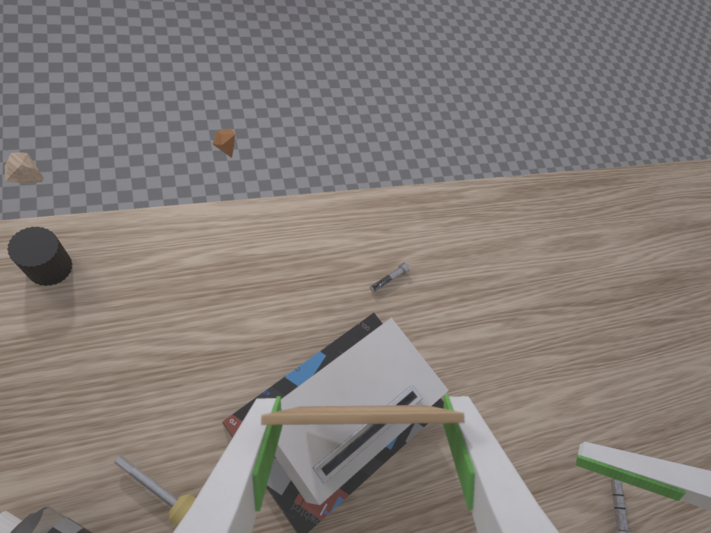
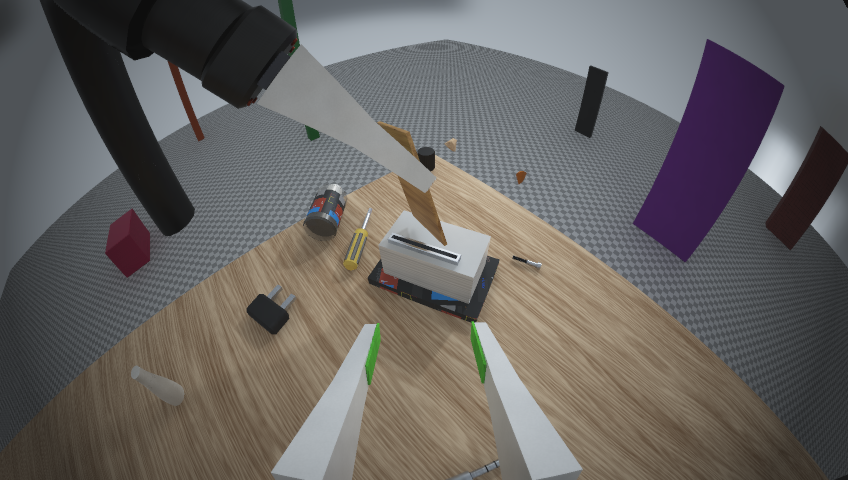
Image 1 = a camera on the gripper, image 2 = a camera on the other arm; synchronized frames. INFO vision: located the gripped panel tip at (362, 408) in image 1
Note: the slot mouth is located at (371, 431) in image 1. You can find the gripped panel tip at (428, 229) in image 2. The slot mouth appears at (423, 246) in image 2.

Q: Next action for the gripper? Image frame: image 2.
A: Swing the gripped panel's back end 15 deg right and 9 deg to the near side, pivoting on its tip. Turn it 37 deg counterclockwise, as seen from its back end. Shift the gripped panel 0.50 cm left and 1.05 cm to the near side. Then guide it straight in.
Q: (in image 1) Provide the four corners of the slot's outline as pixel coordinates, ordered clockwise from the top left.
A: (320, 468), (412, 390), (417, 397), (326, 476)
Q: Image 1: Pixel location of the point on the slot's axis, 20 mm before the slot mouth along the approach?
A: (383, 426)
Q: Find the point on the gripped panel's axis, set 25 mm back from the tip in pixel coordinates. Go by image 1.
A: (362, 410)
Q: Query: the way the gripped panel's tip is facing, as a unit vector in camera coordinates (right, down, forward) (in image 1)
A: [0.01, 0.24, 0.97]
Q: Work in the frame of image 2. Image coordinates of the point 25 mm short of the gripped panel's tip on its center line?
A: (420, 205)
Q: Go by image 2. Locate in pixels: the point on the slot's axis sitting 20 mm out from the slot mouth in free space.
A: (422, 229)
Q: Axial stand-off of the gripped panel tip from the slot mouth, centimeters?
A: 1.00 cm
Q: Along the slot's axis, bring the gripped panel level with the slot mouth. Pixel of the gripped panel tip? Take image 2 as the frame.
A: (429, 237)
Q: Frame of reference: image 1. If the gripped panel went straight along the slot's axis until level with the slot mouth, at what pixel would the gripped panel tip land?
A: (357, 411)
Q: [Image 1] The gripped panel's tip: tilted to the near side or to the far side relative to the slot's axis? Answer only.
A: far side
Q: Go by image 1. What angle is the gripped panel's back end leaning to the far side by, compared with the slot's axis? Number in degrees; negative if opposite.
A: -17
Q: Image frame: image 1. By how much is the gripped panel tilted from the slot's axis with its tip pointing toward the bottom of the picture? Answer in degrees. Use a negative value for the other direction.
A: -3
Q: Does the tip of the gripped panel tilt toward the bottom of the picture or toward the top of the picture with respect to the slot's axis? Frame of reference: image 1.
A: up
